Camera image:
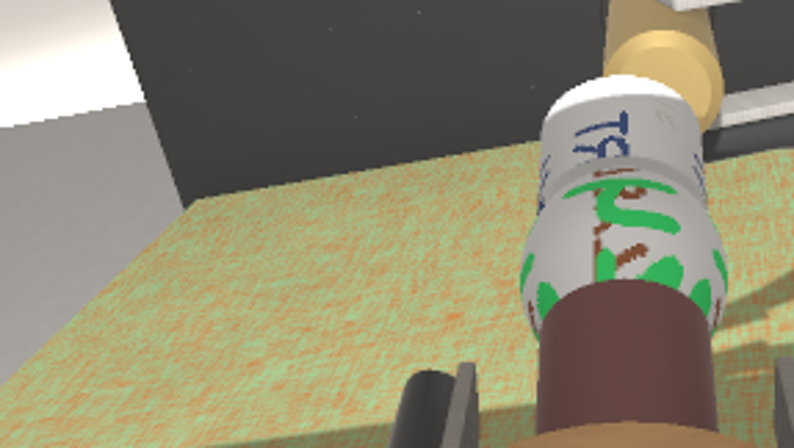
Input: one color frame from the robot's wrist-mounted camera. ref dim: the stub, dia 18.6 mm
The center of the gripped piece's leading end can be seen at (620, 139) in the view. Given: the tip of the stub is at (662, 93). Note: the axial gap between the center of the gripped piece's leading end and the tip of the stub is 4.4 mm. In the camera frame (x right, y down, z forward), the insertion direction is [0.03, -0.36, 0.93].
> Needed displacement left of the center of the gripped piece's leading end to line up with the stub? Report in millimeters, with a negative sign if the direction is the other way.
-6.3

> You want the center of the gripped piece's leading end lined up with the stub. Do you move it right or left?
right

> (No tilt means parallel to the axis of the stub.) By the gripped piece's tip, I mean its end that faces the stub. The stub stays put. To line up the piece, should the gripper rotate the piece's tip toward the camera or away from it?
Rotate the tip 21° away from the camera.

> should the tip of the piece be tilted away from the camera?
yes

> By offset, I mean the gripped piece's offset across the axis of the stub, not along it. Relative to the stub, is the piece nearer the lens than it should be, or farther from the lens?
Farther

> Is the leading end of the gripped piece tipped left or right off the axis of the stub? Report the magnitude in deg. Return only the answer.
left, 1°

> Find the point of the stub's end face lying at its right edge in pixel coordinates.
(710, 92)

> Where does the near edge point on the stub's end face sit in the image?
(662, 46)

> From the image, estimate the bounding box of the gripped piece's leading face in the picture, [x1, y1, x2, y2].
[541, 75, 700, 198]

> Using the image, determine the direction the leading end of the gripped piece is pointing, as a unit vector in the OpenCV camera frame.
[0.00, -0.68, 0.74]

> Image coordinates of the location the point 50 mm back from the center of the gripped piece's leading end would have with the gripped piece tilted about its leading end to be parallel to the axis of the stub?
(615, 274)

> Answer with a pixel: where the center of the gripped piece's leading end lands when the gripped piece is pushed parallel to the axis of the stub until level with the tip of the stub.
(621, 130)
